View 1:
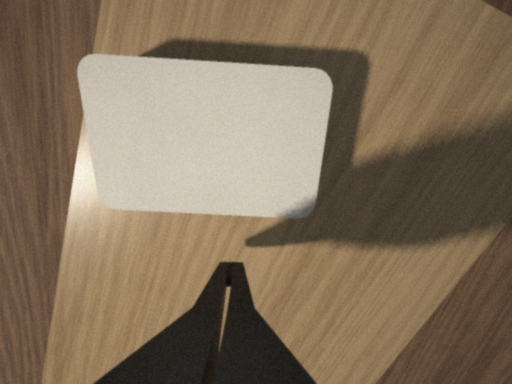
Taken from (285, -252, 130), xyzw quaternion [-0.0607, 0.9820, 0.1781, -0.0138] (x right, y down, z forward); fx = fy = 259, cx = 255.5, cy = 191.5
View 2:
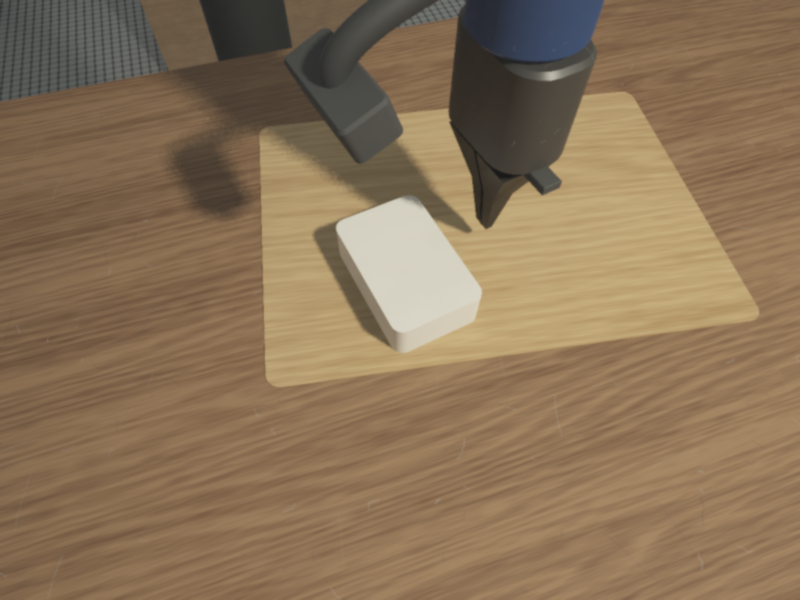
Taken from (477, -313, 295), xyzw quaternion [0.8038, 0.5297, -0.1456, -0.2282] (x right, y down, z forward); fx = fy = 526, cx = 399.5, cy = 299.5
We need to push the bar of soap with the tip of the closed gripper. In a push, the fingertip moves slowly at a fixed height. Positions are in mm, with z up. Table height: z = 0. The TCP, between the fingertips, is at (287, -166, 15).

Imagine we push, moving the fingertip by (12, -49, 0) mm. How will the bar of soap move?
It slides along with almost no turn.

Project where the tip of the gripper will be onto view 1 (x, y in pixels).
(215, 174)

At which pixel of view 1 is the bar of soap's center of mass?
(212, 139)

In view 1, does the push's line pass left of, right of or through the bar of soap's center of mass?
Through it
